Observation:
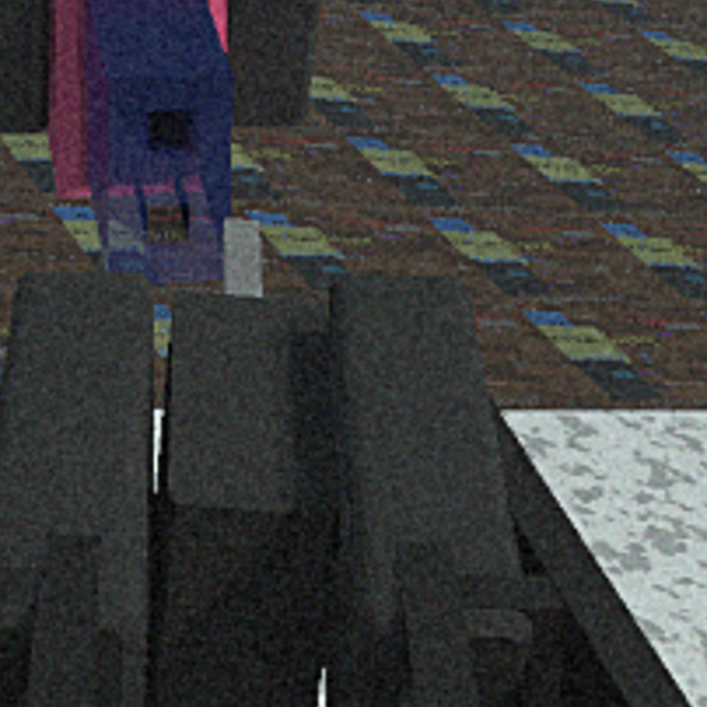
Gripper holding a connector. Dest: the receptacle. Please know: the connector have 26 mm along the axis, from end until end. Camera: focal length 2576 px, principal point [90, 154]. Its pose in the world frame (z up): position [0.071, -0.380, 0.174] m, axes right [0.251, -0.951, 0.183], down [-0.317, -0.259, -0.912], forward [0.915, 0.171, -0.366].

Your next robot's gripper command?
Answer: Swing the connector's tail end 7.3° to the right, pivoting on its tip. Roll it 4.4° anticlockwise, as seen from its tail end. Move the connector 1.6 mm to the left. Then push it straight in.

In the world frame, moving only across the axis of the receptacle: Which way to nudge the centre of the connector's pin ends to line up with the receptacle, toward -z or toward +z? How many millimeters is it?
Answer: -z, 0.5 mm

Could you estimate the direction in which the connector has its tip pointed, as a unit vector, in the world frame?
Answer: [0.97, 0.22, 0.07]

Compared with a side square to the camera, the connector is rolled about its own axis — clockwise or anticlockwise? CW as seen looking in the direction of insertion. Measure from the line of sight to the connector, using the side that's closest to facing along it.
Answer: Clockwise

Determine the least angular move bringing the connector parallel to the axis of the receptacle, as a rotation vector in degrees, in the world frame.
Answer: [-1, 1, 7]

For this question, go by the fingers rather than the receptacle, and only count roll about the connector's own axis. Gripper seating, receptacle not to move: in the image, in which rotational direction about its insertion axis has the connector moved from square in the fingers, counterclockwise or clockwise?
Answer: Clockwise

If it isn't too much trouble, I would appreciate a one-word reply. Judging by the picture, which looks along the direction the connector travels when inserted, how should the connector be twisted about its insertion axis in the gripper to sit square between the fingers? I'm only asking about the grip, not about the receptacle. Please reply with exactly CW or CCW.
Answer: CCW

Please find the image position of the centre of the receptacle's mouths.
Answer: [169, 181]

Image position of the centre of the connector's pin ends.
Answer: [235, 285]

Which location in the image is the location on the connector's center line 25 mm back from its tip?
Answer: [240, 617]

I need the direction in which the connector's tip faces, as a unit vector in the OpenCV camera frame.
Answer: [0.04, -0.43, 0.90]

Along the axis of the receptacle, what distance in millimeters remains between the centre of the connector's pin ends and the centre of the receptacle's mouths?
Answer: 11.1 mm

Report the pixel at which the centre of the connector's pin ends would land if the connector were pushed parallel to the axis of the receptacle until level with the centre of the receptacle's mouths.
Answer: [202, 177]

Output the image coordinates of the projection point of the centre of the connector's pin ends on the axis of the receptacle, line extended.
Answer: [198, 290]
